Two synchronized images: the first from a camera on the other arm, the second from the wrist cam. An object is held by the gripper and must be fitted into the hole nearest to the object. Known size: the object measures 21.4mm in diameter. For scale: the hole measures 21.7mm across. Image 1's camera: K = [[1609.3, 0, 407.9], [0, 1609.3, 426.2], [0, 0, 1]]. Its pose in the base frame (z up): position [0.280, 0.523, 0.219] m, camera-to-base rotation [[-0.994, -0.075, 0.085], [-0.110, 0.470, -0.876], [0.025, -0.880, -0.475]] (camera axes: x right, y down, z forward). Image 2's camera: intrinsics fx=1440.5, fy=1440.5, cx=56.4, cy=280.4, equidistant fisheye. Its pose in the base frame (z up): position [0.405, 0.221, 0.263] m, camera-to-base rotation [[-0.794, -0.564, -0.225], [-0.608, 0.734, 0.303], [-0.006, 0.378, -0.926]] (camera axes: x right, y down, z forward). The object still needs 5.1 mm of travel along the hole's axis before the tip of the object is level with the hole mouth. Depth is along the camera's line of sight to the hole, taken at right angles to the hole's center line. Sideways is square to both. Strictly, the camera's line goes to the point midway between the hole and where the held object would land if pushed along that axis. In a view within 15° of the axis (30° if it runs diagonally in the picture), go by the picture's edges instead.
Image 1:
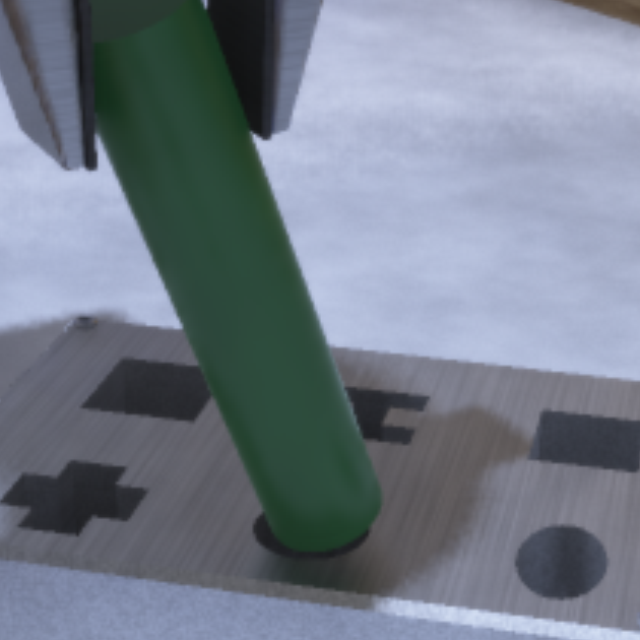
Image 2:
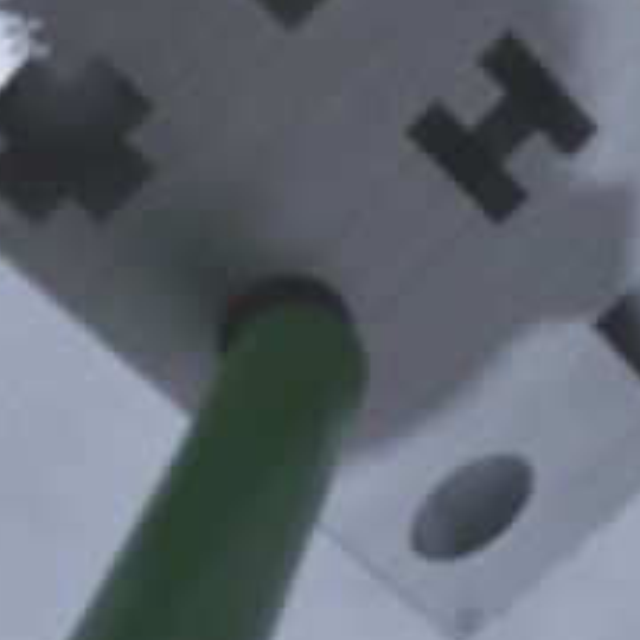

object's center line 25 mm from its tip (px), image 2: (262, 451)
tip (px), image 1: (326, 508)
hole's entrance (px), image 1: (311, 527)
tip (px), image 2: (300, 367)
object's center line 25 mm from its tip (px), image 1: (286, 409)
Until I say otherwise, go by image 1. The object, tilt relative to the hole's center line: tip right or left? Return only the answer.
right
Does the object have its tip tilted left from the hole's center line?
no
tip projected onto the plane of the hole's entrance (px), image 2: (295, 353)
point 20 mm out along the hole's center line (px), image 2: (305, 396)
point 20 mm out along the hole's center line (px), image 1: (311, 432)
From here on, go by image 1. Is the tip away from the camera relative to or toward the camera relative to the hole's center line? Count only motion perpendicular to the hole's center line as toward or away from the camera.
toward
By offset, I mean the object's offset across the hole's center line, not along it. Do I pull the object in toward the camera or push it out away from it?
Push it out away from the camera, 1 mm.
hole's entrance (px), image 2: (286, 338)
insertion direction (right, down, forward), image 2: [0.01, -0.38, 0.93]
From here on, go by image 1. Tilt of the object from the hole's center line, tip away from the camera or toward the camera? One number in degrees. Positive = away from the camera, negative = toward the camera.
+13.6
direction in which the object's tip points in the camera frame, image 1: [0.24, 0.71, 0.66]
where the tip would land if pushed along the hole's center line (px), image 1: (326, 531)
